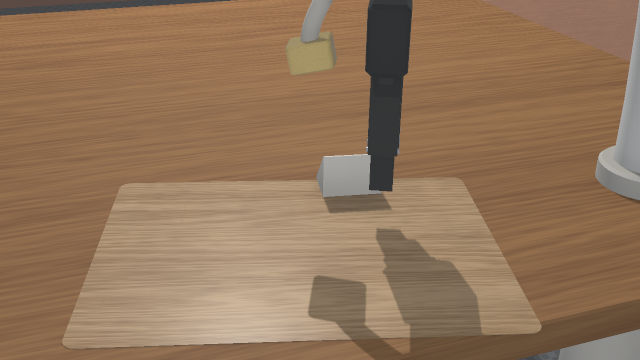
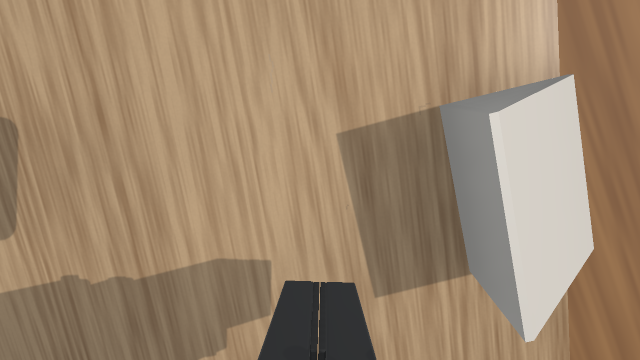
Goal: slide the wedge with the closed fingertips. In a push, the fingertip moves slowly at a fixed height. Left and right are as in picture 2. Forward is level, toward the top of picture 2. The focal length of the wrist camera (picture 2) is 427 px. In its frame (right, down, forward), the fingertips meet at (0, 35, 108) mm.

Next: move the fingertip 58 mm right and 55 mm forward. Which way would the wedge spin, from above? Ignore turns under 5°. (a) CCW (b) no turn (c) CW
c
